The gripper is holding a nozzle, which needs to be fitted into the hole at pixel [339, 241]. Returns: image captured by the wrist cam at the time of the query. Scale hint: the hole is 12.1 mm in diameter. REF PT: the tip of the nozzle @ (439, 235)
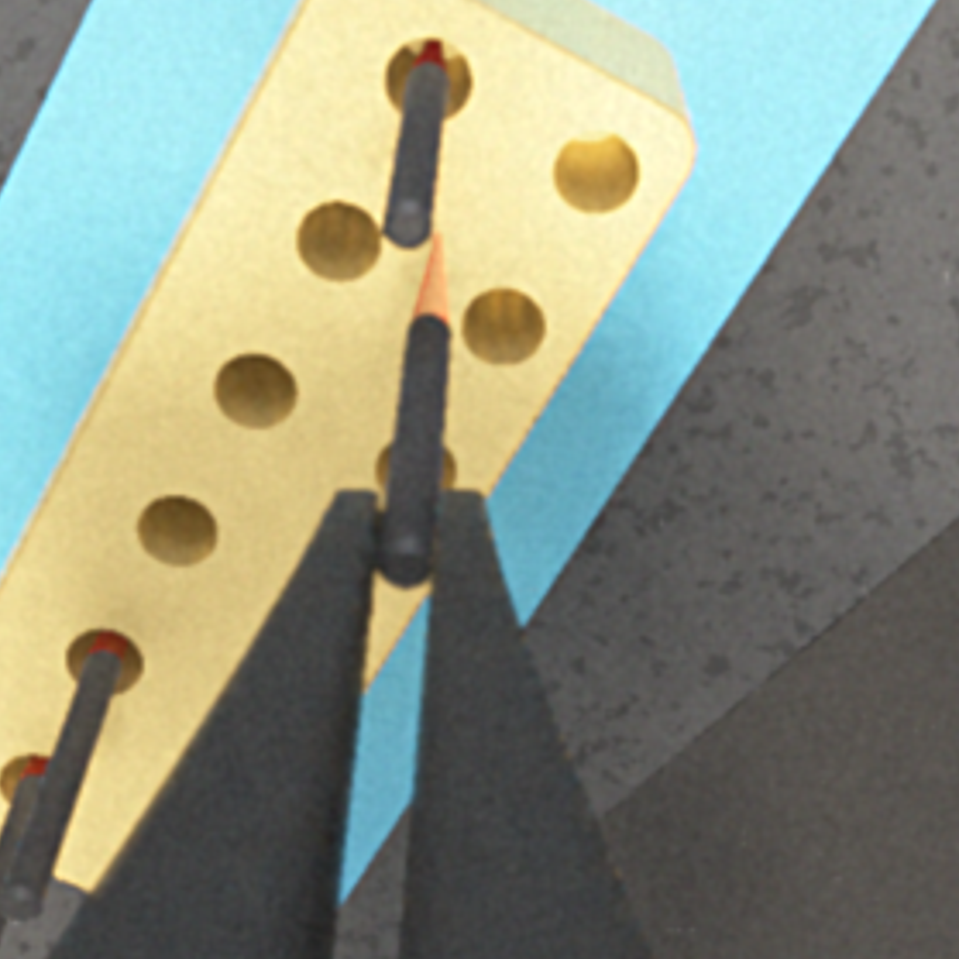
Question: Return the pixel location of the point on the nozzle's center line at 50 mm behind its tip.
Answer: (424, 386)
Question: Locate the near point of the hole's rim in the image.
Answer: (345, 200)
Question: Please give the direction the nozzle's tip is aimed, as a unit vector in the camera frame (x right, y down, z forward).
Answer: [0.00, -0.42, 0.91]
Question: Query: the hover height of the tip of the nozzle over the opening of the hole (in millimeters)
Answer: 3 mm
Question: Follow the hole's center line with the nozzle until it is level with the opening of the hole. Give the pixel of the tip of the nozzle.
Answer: (440, 226)
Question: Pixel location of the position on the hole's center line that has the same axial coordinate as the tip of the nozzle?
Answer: (337, 250)
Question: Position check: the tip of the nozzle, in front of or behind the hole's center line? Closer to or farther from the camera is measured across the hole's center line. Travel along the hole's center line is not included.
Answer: In front
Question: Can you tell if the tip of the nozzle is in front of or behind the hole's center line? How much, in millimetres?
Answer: In front, 5 mm
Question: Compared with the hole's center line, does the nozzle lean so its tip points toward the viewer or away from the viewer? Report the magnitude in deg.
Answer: 0.0°
